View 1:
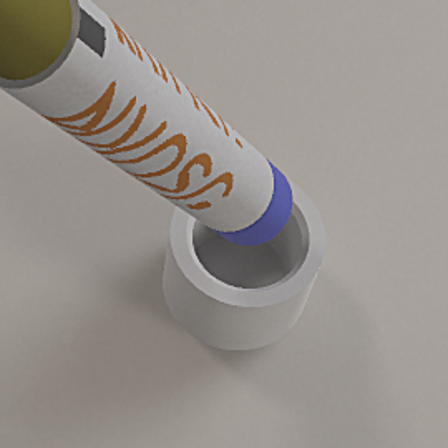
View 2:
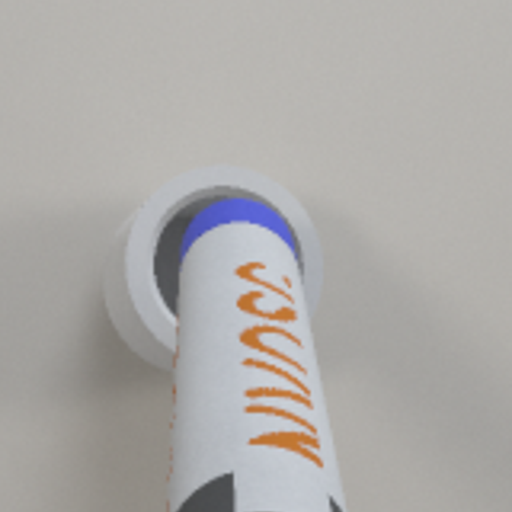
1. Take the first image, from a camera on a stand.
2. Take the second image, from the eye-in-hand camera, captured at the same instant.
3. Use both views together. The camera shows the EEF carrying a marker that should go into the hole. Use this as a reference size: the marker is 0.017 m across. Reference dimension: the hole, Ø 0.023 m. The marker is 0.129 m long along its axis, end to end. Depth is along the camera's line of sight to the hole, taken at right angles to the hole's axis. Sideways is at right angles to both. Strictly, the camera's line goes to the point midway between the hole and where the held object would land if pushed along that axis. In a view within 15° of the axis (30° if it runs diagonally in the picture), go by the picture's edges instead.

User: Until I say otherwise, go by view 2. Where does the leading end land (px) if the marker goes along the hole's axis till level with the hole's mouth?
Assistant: x=220, y=260
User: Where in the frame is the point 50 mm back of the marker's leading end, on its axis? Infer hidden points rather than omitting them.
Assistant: x=246, y=386
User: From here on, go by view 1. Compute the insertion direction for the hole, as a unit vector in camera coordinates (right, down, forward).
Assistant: [-0.04, 0.33, 0.94]
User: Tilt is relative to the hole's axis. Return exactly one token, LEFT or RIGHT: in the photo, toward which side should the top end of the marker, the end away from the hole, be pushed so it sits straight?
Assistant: RIGHT
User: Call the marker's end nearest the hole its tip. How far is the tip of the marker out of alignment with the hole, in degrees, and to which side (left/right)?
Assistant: 22 degrees, right
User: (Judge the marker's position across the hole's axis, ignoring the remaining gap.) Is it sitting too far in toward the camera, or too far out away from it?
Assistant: Too far out away from it
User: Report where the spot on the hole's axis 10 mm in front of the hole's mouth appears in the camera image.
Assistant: x=254, y=212
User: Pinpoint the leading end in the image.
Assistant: x=253, y=205
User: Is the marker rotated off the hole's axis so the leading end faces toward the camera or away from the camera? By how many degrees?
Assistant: away, 20°
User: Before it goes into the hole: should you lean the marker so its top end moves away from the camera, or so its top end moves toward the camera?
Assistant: away
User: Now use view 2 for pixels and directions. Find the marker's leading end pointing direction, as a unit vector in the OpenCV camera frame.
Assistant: [0.00, -0.32, 0.95]
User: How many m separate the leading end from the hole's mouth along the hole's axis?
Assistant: 0.011 m
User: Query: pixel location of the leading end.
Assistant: x=237, y=251
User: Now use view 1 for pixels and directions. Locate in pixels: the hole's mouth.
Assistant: x=248, y=235
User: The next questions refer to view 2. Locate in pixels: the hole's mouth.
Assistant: x=226, y=265
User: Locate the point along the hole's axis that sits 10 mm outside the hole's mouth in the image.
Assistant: x=242, y=256
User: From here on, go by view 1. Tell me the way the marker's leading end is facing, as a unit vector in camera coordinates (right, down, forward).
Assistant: [0.41, 0.10, 0.91]
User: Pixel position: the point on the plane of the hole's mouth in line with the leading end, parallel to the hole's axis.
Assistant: x=246, y=230
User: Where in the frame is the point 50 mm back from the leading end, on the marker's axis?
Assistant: x=154, y=128
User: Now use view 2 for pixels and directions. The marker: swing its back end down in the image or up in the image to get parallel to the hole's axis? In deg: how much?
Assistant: up, 17°
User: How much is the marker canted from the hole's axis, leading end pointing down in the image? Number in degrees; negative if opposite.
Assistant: -17
